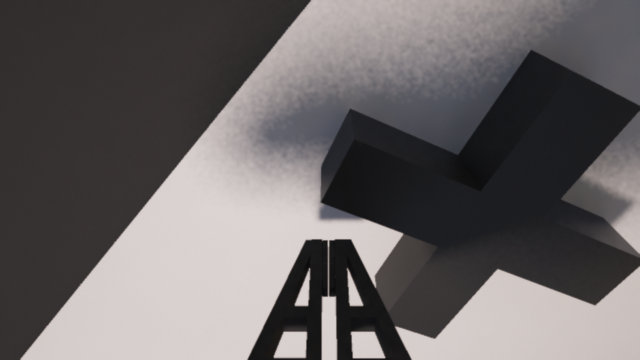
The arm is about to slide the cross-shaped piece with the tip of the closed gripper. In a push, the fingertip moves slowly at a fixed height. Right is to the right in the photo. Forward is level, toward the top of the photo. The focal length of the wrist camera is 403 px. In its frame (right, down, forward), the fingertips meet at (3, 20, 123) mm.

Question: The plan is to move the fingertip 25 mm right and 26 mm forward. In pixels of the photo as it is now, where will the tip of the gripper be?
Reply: (423, 170)

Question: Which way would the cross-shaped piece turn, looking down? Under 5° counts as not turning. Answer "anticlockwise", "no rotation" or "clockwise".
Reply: clockwise

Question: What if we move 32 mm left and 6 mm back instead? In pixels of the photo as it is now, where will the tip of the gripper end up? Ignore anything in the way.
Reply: (227, 257)

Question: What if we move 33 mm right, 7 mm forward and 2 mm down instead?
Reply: (440, 222)

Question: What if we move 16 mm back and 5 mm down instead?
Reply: (327, 270)

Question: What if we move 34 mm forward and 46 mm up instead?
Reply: (331, 260)
